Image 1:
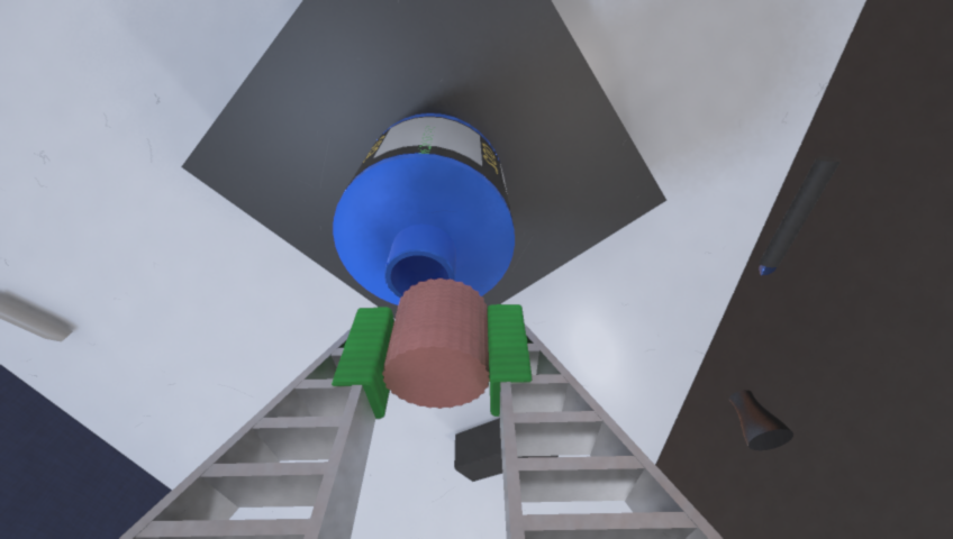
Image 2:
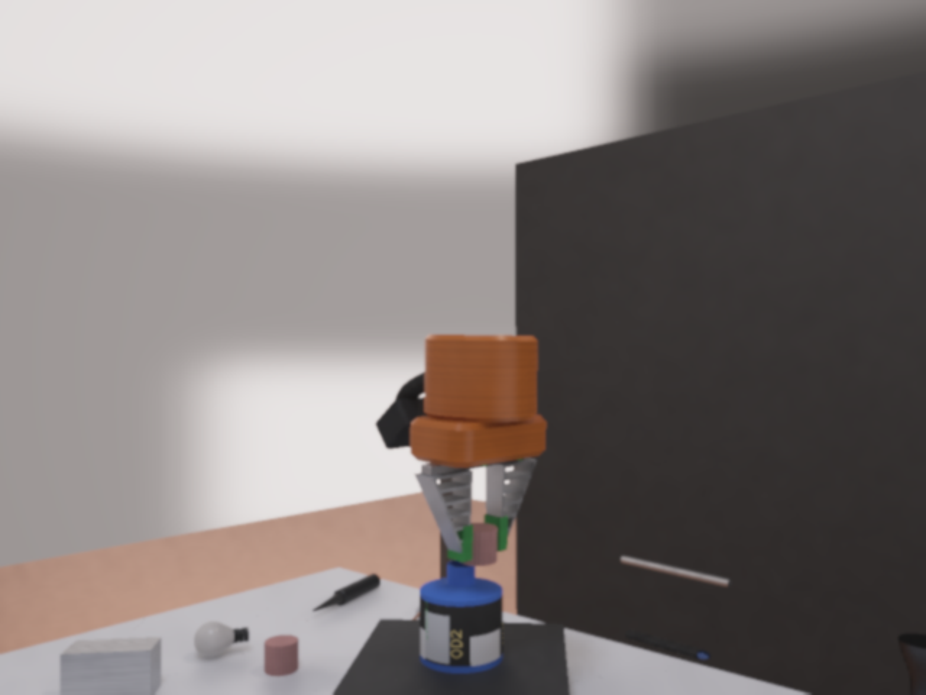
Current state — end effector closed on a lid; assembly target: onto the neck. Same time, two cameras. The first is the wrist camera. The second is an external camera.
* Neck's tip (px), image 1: (419, 279)
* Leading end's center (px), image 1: (443, 312)
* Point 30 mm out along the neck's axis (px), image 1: (404, 373)
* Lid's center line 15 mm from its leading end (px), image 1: (438, 357)
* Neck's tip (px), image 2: (461, 563)
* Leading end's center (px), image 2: (477, 560)
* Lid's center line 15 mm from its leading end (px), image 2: (478, 537)
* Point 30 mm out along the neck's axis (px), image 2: (461, 516)
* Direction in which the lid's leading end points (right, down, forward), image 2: [-0.01, 1.00, 0.03]
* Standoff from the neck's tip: 2.5 mm
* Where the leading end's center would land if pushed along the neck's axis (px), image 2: (477, 564)
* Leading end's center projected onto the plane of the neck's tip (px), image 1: (443, 305)

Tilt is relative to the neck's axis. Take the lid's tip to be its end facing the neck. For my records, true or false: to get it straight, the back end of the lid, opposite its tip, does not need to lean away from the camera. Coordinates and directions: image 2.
False

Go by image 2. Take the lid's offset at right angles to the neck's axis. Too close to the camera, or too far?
Too close.

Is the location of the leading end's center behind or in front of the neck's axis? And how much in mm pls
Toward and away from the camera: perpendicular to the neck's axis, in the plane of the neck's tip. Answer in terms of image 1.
8.7 mm behind

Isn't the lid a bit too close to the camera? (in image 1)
No

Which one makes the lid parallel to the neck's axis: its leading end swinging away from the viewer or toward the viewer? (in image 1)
Away

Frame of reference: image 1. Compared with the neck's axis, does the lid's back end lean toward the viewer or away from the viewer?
Away

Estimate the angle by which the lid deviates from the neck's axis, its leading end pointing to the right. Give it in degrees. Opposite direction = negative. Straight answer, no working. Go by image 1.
1
